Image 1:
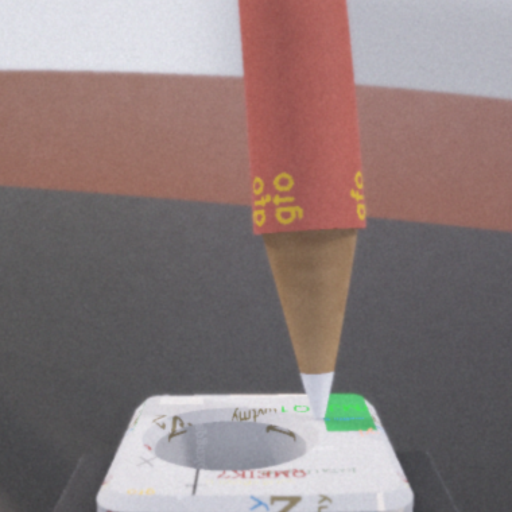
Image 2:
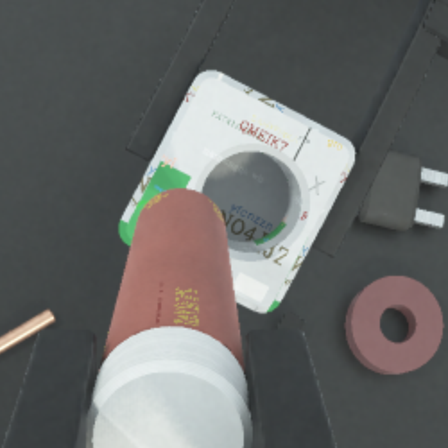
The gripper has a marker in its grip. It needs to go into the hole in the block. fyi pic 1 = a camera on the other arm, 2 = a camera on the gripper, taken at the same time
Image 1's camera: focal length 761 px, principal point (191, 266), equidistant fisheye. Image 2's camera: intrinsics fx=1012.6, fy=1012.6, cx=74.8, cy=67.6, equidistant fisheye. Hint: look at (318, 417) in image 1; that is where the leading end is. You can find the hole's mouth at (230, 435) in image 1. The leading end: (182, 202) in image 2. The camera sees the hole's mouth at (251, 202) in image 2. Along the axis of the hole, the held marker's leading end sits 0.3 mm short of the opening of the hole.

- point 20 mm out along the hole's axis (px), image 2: (259, 209)
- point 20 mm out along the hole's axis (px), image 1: (228, 309)
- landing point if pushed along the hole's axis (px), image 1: (318, 418)
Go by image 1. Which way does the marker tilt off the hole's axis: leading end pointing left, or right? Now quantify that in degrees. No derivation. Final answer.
right, 3 deg
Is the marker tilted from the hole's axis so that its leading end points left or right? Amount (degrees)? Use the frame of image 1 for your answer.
right, 3 deg
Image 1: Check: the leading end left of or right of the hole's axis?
right
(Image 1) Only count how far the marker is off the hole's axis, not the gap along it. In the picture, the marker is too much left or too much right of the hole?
Too much right
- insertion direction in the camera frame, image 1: [0.03, 0.99, 0.14]
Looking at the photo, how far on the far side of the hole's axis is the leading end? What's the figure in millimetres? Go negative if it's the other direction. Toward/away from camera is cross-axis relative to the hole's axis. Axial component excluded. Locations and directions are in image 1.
7.8
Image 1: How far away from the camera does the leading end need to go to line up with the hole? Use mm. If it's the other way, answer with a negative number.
-7.8
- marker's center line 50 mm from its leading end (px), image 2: (179, 256)
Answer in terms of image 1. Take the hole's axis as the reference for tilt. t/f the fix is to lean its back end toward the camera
true
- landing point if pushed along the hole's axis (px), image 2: (182, 202)
